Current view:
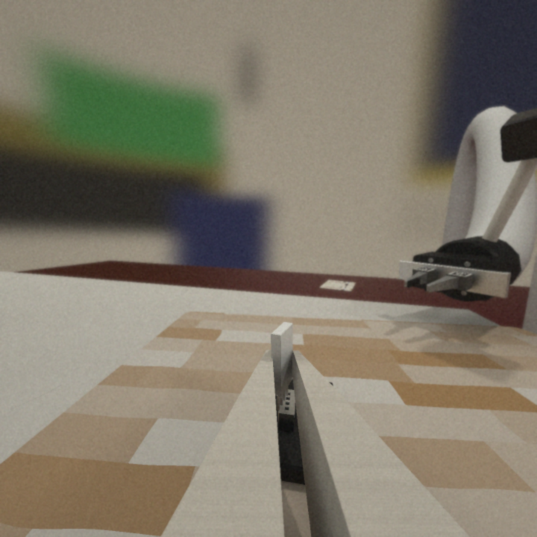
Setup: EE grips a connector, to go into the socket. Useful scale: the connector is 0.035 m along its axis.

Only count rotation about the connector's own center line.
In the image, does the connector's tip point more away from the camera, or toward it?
away

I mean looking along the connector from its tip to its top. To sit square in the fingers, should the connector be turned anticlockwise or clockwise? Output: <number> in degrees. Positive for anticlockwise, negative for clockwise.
-24.6

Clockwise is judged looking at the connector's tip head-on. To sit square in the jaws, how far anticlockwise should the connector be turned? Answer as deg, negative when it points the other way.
-24.6
